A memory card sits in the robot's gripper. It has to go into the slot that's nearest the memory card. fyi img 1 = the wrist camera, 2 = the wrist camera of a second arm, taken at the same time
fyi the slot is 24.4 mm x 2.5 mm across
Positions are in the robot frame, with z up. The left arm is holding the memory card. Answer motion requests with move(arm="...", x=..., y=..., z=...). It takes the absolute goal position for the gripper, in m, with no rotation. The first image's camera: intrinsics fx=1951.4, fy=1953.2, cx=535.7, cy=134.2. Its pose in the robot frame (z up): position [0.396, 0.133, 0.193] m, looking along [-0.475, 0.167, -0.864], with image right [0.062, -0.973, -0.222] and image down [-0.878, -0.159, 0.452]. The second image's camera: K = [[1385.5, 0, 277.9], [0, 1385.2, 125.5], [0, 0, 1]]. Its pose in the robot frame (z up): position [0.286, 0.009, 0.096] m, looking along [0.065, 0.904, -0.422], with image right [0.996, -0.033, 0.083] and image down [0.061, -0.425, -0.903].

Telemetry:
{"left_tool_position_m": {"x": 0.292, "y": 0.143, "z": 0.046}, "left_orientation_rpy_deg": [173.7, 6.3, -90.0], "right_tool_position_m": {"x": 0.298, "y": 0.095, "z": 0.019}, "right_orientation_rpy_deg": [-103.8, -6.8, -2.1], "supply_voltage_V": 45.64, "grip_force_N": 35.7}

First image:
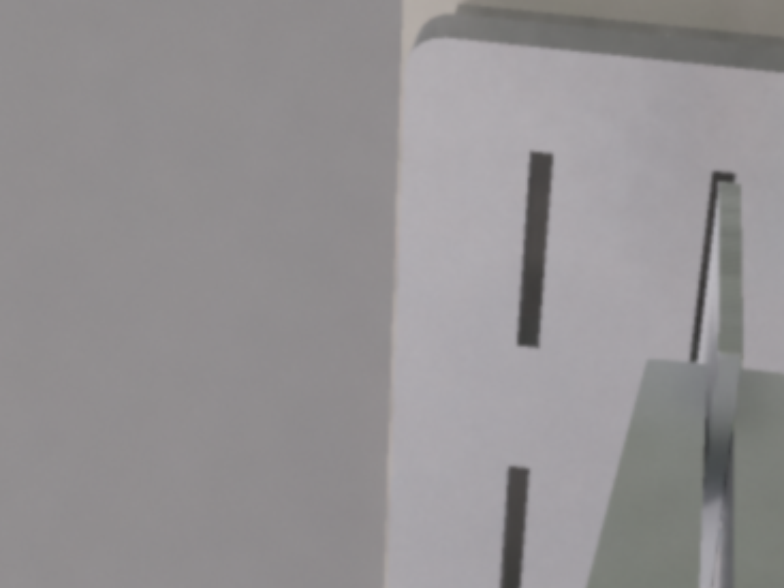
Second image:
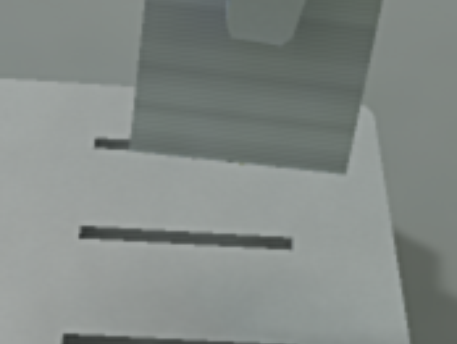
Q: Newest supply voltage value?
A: 45.64 V
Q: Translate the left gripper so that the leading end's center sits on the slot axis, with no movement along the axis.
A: move(arm="left", x=0.287, y=0.143, z=0.046)
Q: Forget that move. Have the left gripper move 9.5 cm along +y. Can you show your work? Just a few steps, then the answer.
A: Now at {"x": 0.292, "y": 0.143, "z": 0.046}
Move by {"x": 0.000, "y": 0.095, "z": 0.000}
x: 0.292 + 0.000 = 0.292
y: 0.143 + 0.095 = 0.238
z: 0.046 + 0.000 = 0.046
Answer: move(arm="left", x=0.292, y=0.238, z=0.046)
